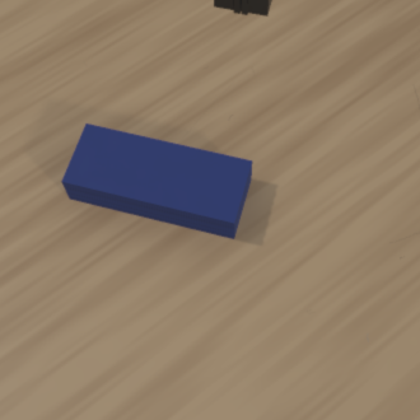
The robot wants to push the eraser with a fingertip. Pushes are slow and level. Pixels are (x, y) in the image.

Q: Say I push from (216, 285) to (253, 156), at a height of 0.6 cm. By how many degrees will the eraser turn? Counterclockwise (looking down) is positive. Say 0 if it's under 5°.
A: 51
